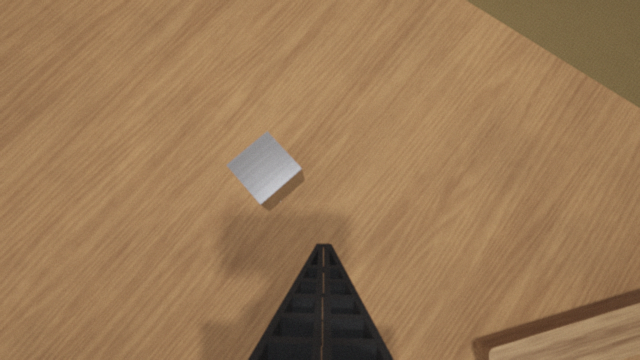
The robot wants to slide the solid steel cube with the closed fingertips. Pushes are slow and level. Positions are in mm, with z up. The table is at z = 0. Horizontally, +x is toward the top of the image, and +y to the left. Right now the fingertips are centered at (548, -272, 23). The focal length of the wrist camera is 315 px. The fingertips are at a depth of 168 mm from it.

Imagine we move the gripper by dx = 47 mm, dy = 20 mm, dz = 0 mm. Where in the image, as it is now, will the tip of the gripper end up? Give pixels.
(288, 172)

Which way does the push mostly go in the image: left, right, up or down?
up

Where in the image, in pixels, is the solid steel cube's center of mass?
(268, 173)

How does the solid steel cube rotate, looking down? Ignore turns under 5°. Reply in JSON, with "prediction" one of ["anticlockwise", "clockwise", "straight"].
{"prediction": "anticlockwise"}

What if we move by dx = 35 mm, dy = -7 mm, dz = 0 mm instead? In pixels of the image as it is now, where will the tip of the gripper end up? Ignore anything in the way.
(335, 192)

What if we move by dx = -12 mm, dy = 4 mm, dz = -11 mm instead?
(316, 278)

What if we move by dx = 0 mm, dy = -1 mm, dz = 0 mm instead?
(326, 257)

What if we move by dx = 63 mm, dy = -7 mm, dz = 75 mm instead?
(342, 72)

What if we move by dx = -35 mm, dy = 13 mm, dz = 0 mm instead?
(297, 327)
